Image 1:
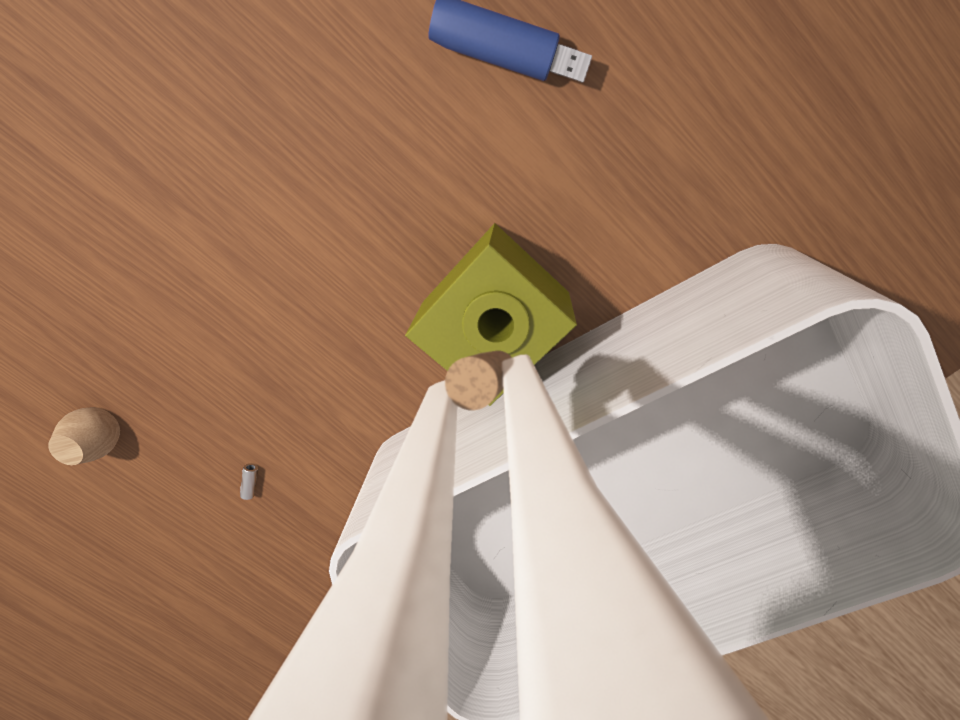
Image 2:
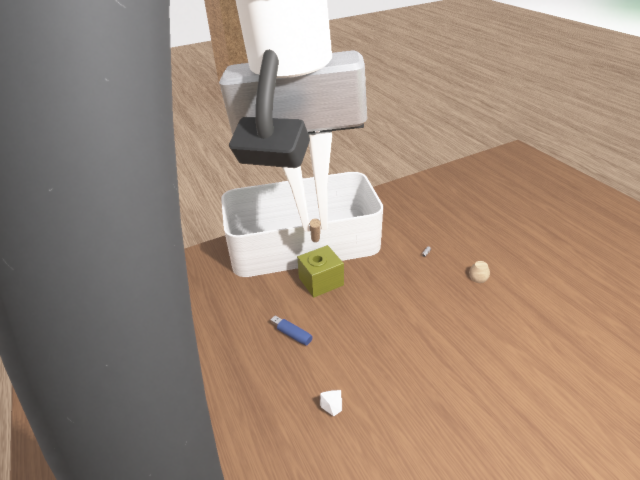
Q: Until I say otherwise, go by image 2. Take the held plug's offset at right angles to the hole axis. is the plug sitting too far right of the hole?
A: no
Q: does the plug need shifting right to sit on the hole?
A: yes
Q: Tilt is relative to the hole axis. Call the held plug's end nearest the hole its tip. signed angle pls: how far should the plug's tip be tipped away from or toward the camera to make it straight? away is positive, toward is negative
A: -20°
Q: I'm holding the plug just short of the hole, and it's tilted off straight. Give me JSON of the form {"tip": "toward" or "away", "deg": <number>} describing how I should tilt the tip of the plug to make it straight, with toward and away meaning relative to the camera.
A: {"tip": "toward", "deg": 20}
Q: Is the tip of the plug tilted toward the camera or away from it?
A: away
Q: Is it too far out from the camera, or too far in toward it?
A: Too far out from the camera, 2.6 mm.
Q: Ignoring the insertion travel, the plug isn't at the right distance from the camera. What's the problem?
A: It's too far from the camera.
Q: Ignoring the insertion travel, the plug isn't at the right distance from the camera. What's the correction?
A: Bring it closer to the camera.
